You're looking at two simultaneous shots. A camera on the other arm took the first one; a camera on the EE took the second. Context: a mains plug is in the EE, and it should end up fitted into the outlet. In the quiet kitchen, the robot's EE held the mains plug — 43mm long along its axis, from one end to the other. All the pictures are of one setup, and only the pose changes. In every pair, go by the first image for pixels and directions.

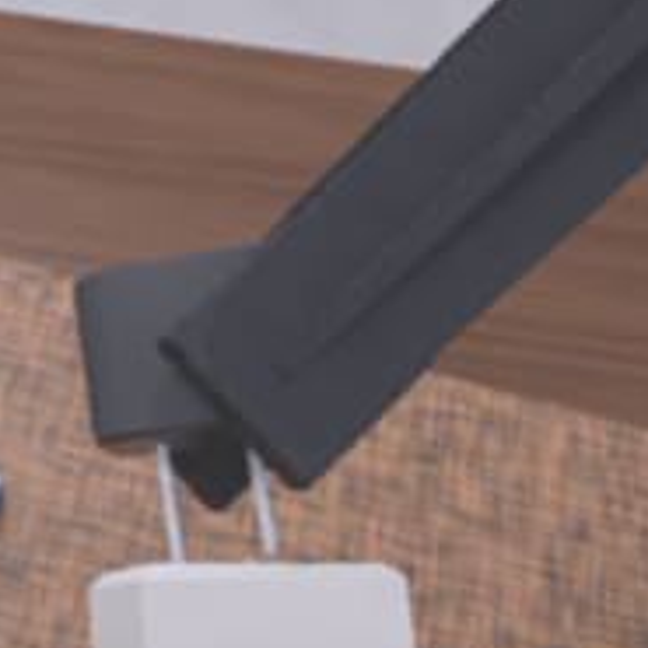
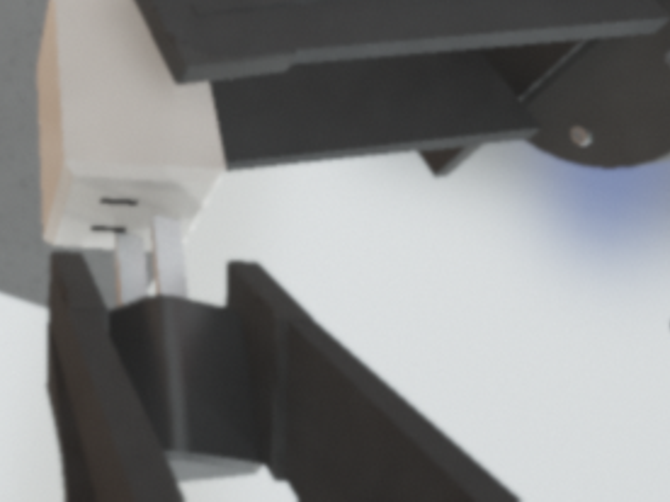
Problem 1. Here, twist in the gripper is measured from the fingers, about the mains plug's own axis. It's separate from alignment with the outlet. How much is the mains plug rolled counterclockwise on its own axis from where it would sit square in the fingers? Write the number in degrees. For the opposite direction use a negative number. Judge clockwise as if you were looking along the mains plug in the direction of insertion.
-23
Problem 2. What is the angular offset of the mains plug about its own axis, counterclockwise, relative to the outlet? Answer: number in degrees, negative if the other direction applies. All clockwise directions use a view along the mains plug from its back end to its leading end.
-23
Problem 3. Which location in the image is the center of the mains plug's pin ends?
[226, 561]
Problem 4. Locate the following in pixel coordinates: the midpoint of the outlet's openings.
[227, 570]

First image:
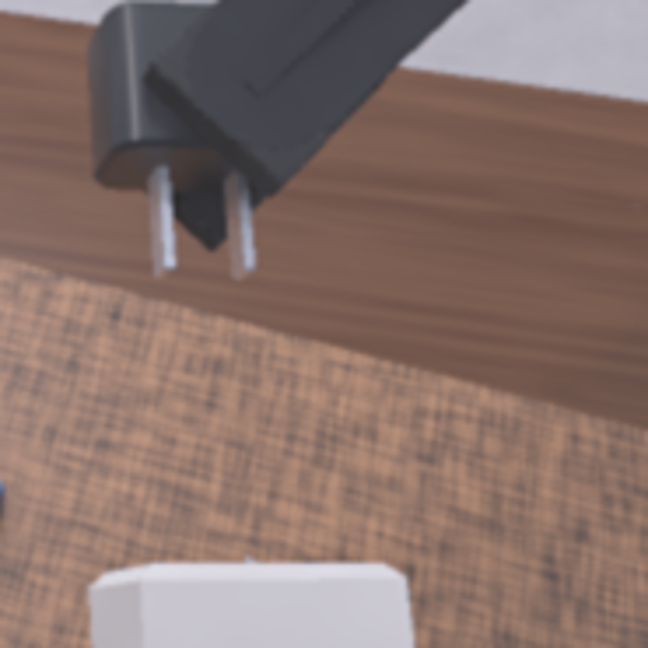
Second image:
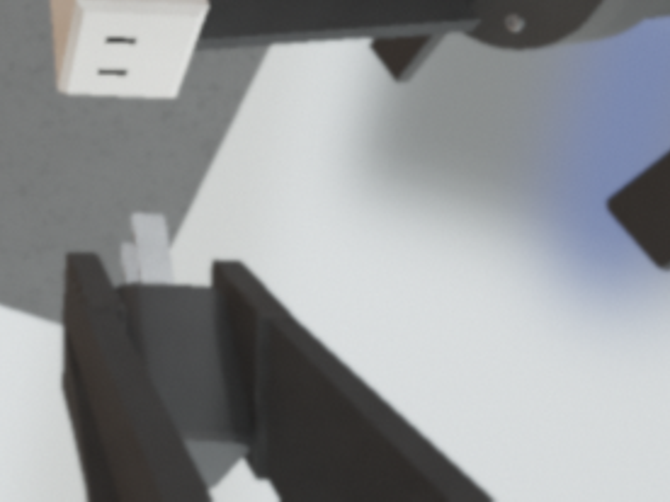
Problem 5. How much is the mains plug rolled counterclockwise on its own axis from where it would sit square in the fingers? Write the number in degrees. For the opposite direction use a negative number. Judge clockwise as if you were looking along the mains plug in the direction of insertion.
0
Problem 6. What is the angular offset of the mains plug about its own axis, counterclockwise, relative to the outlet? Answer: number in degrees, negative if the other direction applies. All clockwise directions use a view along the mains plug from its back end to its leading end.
0
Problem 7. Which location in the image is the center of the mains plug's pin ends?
[204, 275]
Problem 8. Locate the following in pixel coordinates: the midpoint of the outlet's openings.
[227, 570]

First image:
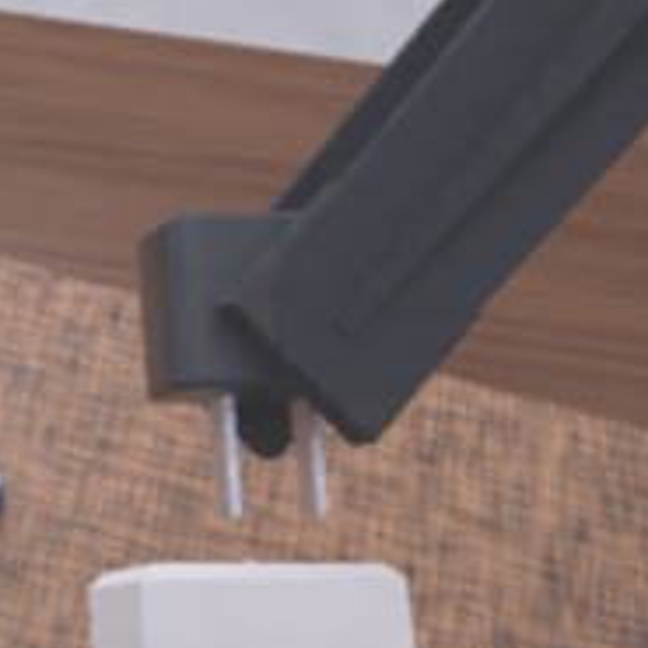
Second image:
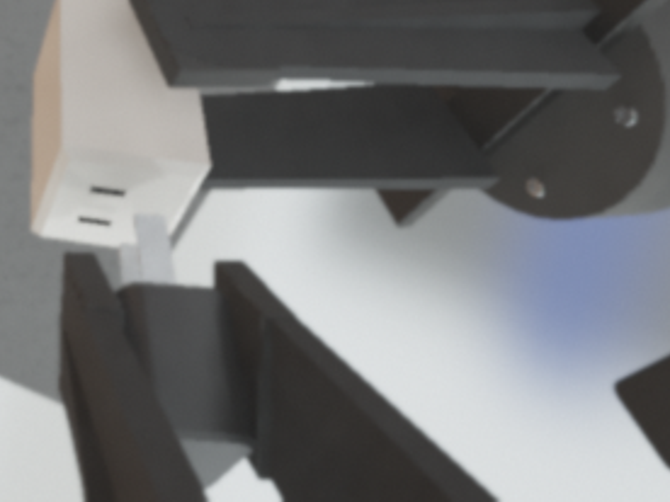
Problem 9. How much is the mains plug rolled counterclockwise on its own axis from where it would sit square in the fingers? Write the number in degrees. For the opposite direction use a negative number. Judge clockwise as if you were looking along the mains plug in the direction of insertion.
-4
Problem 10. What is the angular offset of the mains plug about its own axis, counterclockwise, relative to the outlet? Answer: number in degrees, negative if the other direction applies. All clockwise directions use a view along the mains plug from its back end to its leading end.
1
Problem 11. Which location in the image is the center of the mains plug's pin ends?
[271, 517]
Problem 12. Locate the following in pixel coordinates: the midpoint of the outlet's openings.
[227, 570]

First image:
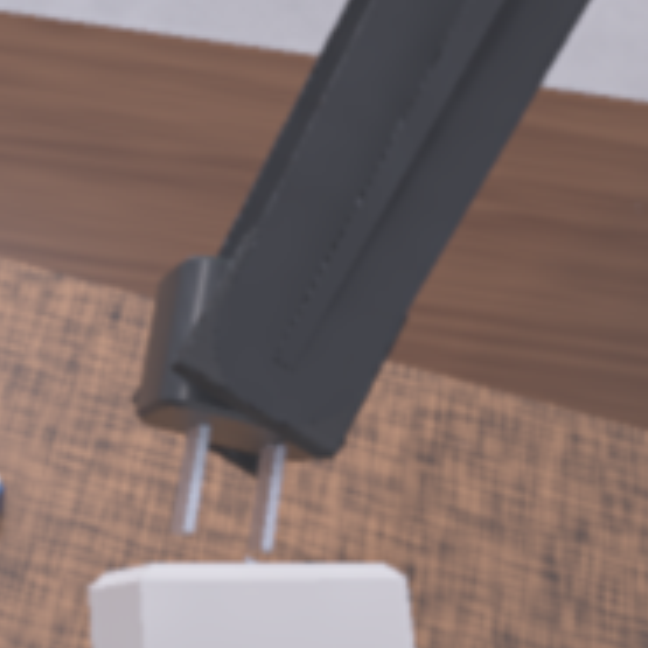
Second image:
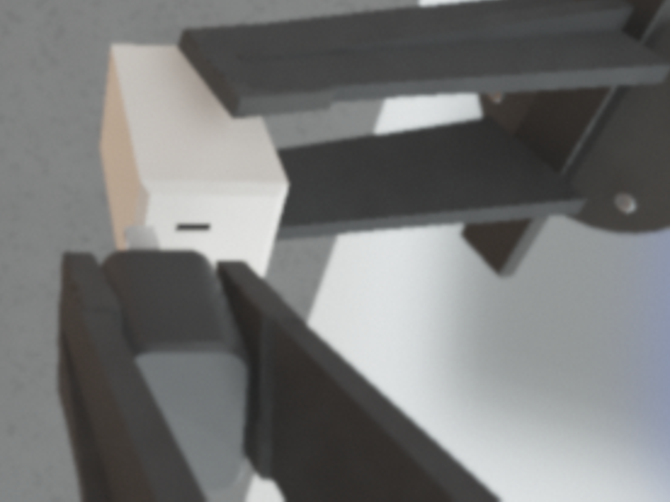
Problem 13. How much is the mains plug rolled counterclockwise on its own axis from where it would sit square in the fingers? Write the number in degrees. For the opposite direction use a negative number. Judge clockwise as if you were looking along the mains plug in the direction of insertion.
5
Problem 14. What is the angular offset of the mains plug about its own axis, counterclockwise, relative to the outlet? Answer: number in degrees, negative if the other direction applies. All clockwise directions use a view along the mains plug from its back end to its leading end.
2
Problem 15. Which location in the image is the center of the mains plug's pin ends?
[220, 543]
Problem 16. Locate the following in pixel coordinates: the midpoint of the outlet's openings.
[227, 570]

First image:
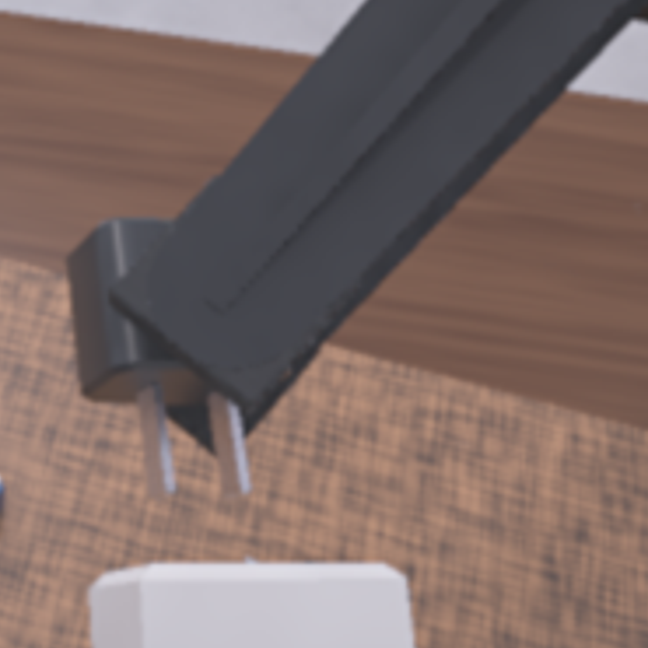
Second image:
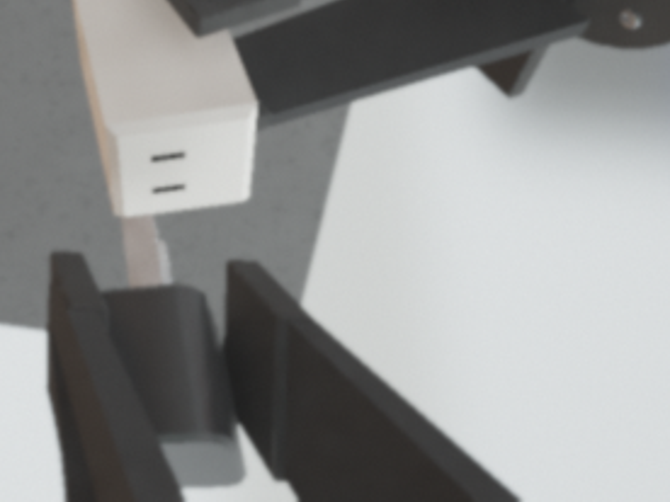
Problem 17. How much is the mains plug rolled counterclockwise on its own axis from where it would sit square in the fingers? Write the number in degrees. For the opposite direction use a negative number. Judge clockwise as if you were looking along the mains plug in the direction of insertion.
22
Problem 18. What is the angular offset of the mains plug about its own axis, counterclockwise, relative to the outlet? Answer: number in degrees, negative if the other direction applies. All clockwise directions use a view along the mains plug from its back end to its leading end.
10
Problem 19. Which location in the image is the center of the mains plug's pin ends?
[199, 496]
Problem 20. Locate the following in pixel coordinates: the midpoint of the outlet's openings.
[227, 570]

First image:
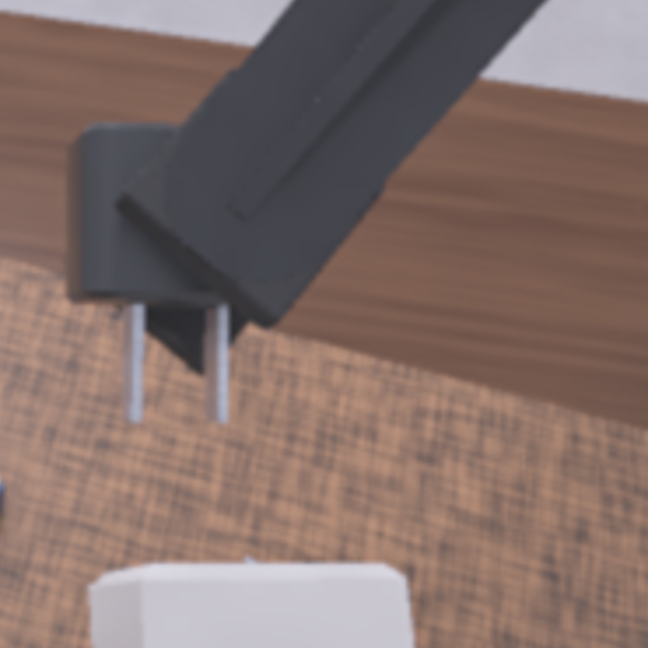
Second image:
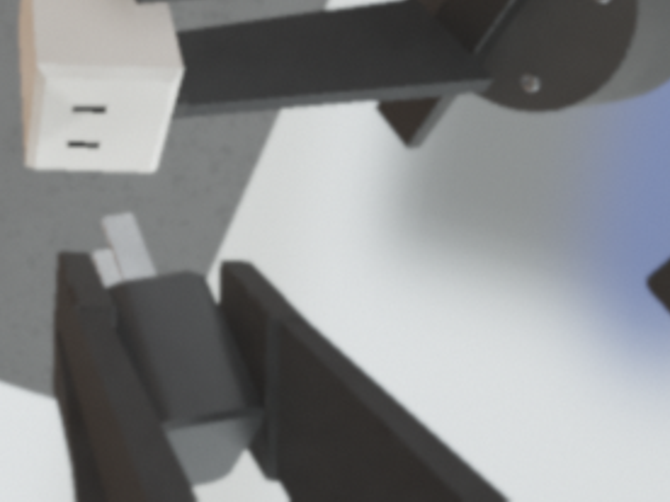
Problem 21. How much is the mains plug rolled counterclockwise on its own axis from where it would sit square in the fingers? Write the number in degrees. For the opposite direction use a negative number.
0
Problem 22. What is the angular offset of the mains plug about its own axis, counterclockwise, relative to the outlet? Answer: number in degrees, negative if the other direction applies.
-1
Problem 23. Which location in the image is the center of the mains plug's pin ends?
[174, 421]
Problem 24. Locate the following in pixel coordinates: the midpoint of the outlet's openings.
[227, 570]
